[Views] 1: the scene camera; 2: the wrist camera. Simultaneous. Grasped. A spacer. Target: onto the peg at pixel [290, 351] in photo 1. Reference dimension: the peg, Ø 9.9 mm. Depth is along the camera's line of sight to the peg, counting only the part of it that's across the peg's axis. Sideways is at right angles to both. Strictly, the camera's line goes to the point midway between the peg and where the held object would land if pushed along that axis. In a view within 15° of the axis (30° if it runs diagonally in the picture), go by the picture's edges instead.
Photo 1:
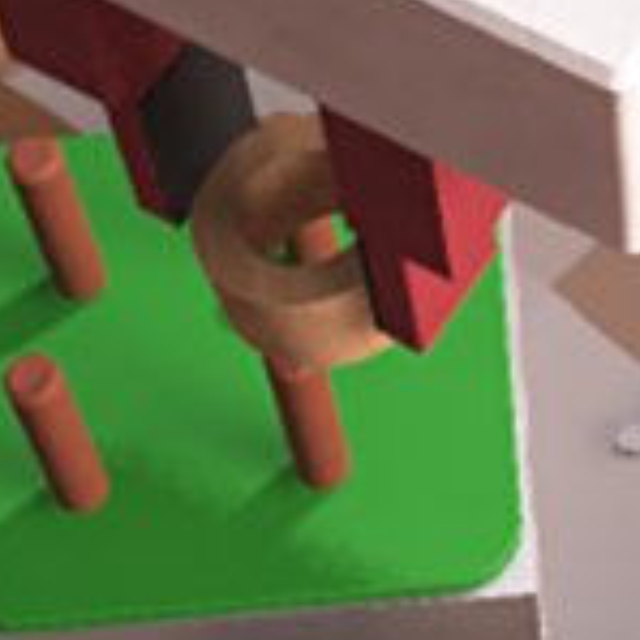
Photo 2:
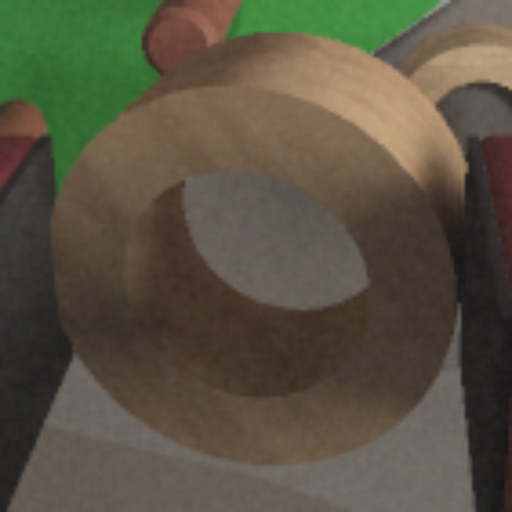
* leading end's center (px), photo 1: (333, 271)
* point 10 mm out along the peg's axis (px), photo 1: (282, 322)
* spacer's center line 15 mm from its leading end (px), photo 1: (307, 214)
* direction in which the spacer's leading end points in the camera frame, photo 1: [0.17, 0.52, 0.83]
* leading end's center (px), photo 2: (289, 210)
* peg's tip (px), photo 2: (177, 46)
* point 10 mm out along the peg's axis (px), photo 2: (165, 67)
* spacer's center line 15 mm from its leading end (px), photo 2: (250, 279)
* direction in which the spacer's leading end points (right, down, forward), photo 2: [0.15, -0.40, 0.90]
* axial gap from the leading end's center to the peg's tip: 47 mm
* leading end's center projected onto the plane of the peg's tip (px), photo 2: (315, 70)
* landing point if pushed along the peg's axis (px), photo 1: (367, 413)

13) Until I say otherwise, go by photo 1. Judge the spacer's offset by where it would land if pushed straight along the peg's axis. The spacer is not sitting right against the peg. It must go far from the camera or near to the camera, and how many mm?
Far from the camera, by 15 mm.

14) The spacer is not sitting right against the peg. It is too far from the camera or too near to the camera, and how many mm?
Too near to the camera, by 15 mm.

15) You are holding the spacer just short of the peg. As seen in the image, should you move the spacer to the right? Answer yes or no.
No

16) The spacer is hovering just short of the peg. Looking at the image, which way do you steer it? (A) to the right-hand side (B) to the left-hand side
B

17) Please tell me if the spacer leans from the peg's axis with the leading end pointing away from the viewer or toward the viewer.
toward
